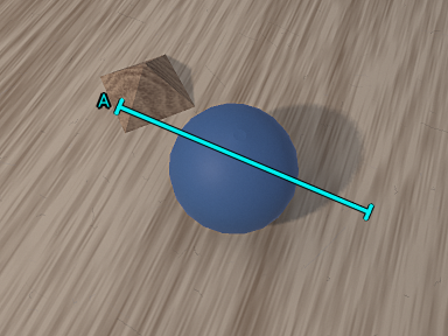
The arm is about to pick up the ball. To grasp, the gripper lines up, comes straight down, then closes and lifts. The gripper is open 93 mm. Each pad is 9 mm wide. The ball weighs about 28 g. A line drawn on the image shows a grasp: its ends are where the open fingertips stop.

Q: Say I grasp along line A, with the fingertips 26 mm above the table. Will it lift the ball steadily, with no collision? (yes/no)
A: yes
